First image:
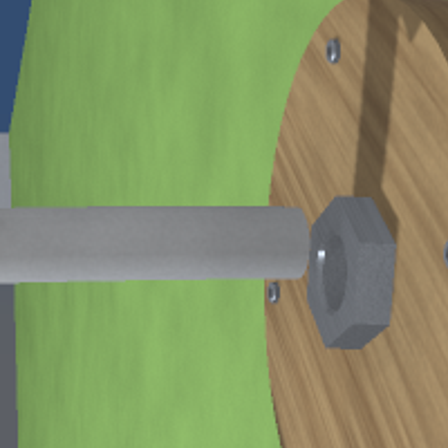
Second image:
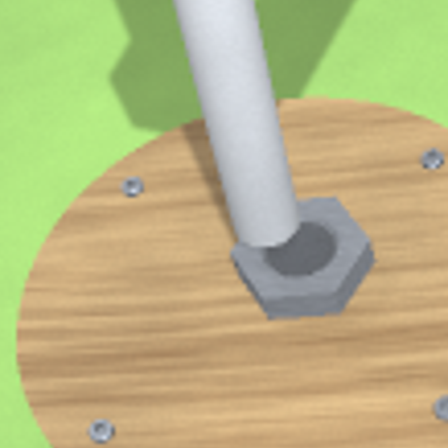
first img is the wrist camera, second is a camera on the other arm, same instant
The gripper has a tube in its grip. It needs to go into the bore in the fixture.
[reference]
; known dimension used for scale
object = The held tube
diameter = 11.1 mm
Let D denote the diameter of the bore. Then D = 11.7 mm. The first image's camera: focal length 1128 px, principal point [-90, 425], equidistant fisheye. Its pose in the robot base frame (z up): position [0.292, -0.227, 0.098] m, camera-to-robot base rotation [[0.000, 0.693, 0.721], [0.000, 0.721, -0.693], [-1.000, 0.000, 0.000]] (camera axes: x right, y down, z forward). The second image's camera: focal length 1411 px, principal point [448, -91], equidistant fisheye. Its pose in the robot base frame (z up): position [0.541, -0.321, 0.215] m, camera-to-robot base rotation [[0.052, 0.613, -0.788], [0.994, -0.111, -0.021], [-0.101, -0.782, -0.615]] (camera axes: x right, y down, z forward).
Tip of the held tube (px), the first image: [296, 242]
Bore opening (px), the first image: [331, 272]
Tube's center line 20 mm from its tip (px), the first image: [173, 242]
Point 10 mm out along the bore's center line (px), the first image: [270, 270]
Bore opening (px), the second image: [299, 246]
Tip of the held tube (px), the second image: [266, 220]
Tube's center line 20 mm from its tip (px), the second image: [246, 140]
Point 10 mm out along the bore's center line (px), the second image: [288, 208]
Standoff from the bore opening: 4.9 mm
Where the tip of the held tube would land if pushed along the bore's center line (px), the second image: [272, 239]
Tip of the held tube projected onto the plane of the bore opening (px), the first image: [325, 243]

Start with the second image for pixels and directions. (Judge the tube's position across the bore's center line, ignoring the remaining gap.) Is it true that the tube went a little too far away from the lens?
Yes

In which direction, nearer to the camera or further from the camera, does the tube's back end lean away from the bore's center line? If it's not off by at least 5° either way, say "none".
none

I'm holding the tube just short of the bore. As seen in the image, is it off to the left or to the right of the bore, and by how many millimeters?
To the left, 4.1 mm

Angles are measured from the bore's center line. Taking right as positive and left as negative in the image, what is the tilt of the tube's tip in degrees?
-2°

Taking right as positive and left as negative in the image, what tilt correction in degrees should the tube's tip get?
2°

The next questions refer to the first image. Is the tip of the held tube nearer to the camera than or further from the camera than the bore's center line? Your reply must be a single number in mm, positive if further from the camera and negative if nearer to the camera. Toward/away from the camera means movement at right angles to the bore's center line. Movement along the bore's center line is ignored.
+2.6

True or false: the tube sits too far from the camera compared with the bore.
True

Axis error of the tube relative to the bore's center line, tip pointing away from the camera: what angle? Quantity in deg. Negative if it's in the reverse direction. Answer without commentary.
+1

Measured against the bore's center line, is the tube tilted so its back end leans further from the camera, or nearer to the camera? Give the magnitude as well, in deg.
1° nearer
